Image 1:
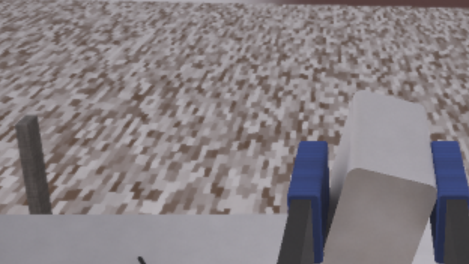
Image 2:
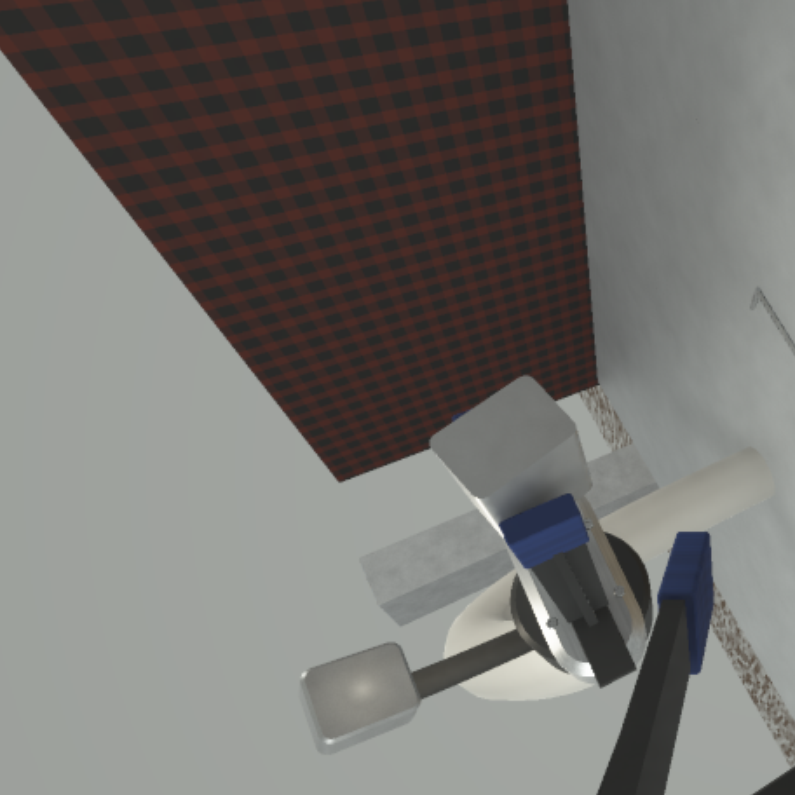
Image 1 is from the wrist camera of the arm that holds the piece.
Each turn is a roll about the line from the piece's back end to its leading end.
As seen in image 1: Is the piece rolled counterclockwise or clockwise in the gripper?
clockwise
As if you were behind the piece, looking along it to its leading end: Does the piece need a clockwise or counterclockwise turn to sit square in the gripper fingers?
counterclockwise
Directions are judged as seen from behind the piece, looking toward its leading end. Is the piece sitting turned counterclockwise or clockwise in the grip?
clockwise
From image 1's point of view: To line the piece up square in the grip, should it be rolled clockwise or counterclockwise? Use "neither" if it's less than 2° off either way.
counterclockwise
